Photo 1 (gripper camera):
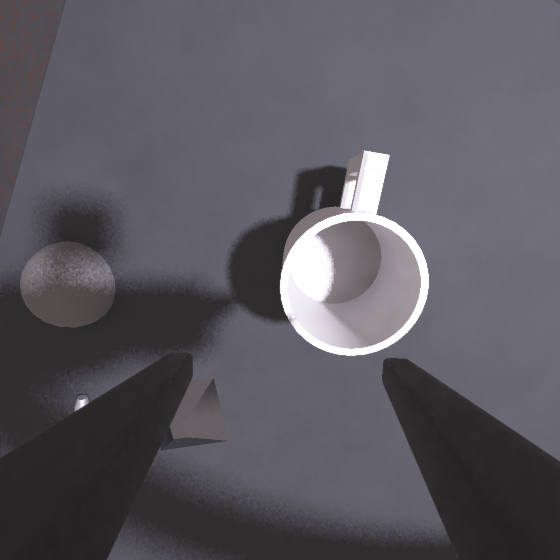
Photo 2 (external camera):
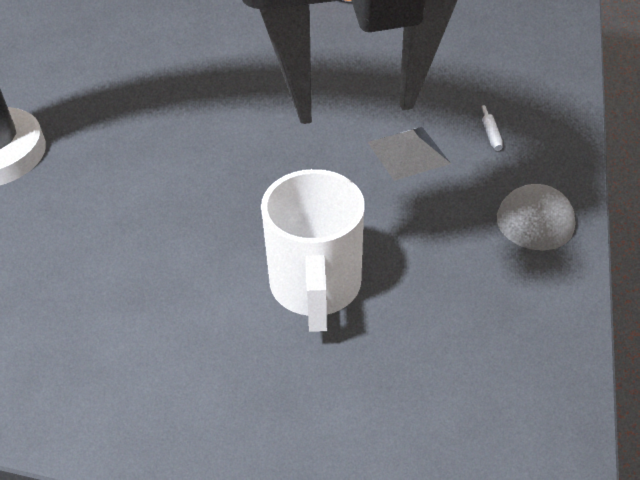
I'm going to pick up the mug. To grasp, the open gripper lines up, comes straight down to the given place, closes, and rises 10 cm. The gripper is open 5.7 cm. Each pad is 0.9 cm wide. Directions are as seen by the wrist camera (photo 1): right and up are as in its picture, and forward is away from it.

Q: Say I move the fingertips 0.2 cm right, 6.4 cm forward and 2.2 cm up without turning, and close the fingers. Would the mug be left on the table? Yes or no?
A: No

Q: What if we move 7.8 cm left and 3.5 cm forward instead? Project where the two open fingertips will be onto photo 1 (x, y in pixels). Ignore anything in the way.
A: (19, 344) and (160, 347)

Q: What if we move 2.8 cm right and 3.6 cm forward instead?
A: (284, 343) and (426, 347)

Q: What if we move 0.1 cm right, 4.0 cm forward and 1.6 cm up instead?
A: (219, 303) and (358, 306)

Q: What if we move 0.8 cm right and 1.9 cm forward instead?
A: (227, 352) and (389, 356)
